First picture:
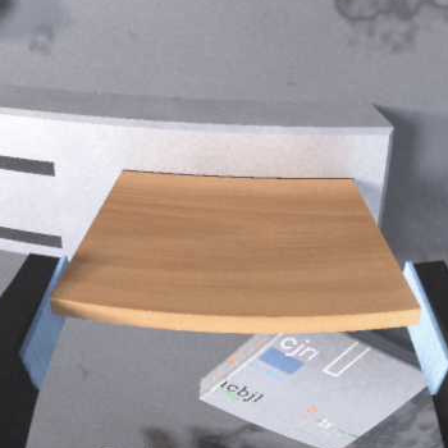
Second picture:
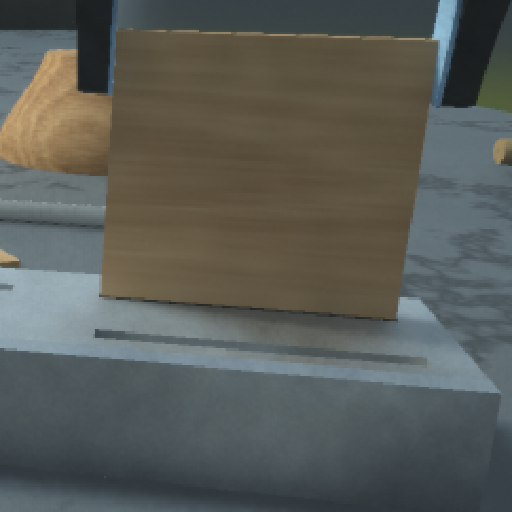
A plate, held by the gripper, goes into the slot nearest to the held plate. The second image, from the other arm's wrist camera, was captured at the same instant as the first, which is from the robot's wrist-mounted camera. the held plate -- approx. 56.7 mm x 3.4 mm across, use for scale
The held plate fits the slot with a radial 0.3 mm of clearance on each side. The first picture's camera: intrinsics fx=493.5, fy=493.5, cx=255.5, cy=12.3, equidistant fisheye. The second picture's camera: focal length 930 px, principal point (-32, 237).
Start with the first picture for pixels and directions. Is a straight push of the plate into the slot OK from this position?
Yes. It's lined up and straight, so guide it straight in.
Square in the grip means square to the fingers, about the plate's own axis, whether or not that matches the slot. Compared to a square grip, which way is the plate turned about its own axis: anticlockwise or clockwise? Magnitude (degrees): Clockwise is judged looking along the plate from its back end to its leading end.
clockwise, 1°
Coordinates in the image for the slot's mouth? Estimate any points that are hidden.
(238, 183)
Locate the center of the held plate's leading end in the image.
(237, 183)
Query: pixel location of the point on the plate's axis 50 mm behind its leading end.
(236, 314)
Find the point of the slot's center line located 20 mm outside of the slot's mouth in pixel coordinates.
(237, 223)
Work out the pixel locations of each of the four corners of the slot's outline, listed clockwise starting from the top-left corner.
(121, 169), (354, 177), (352, 192), (122, 183)
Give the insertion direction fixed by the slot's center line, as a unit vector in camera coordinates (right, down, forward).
[-0.03, -0.08, 1.00]
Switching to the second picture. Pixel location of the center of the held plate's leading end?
(243, 304)
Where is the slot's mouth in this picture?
(244, 305)
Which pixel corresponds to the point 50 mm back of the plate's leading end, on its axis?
(271, 48)
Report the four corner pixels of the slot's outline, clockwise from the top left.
(100, 291), (393, 314), (399, 321), (99, 297)
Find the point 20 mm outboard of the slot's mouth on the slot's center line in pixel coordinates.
(255, 208)
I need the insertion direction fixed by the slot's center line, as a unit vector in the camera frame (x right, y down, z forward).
[-0.02, 0.96, 0.27]
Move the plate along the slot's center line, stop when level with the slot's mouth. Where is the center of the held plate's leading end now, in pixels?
(243, 305)
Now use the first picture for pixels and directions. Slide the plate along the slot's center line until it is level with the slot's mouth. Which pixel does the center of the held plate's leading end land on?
(237, 183)
